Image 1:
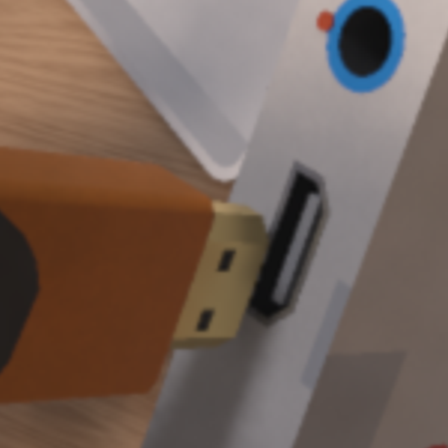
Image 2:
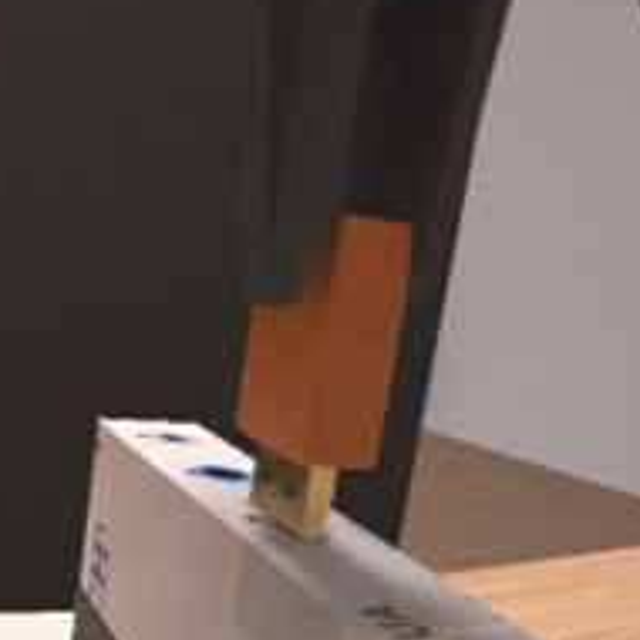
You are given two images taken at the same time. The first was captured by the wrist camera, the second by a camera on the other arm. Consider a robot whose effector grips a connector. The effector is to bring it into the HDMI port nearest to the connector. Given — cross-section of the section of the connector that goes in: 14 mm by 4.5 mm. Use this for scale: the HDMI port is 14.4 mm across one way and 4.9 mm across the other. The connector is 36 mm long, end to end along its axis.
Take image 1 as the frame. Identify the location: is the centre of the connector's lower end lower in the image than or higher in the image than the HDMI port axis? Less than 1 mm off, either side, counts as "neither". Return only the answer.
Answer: Lower
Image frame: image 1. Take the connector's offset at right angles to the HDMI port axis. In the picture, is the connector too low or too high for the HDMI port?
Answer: It's too low in the picture.
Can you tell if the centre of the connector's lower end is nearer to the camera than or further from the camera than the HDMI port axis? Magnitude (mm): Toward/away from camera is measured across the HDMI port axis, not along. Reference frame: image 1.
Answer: 4.6 mm further
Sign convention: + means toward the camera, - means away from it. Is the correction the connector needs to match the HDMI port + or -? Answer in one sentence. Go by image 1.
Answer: The correction is +.
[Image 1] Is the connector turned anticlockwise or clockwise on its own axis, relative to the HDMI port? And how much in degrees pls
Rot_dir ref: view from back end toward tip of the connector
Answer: 0 degrees
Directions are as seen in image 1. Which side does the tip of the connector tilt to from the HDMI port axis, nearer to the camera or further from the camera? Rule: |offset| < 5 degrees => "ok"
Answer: ok
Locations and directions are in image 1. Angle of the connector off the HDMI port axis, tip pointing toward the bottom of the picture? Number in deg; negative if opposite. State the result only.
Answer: 0
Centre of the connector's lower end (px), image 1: (238, 280)
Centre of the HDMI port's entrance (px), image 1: (289, 249)
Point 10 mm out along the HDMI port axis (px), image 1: (199, 244)
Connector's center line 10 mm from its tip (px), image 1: (144, 278)
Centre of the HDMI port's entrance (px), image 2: (290, 520)
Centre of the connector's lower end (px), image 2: (289, 519)
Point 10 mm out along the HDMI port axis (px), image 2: (302, 444)
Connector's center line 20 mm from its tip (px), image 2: (315, 356)
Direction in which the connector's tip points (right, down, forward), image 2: [-0.13, 0.97, 0.21]
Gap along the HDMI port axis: 1.7 mm
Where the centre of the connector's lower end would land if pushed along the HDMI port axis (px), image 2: (287, 532)
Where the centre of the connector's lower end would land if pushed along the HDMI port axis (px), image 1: (253, 280)
